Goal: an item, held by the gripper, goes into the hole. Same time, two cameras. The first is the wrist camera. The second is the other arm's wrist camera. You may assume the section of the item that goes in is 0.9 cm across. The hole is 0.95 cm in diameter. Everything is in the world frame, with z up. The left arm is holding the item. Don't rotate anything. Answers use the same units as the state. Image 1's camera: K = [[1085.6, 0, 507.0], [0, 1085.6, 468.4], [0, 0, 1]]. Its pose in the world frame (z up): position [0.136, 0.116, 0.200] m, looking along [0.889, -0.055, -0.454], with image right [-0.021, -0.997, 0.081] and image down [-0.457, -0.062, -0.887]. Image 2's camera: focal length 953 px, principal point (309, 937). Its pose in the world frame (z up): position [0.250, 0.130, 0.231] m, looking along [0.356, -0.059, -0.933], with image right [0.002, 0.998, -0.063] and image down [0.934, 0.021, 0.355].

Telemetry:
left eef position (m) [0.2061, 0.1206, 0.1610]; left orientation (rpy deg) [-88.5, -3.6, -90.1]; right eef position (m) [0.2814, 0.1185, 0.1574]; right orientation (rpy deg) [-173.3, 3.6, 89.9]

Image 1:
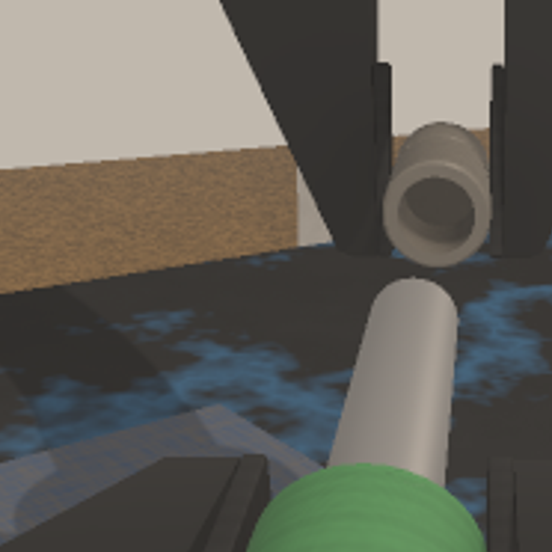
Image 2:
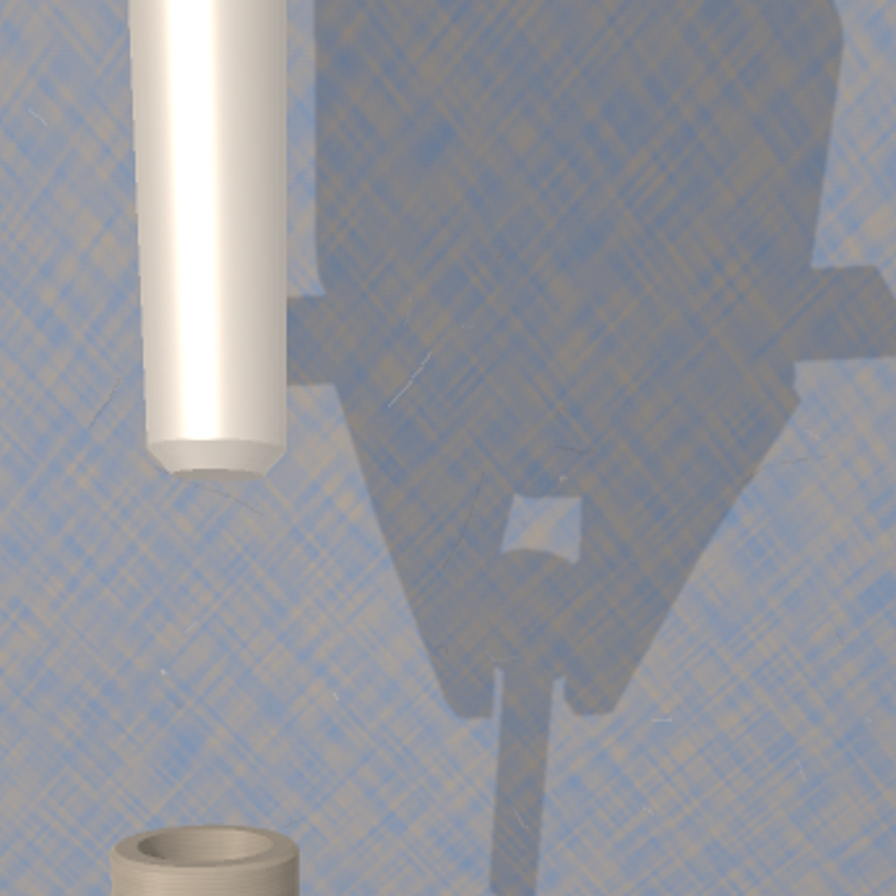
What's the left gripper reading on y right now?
0.1206 m

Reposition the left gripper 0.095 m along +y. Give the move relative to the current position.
[0.0000, 0.0950, 0.0000]

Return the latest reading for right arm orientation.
[-173.3, 3.6, 89.9]

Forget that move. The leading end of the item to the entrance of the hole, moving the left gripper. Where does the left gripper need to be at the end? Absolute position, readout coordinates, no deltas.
[0.2299, 0.1195, 0.1654]
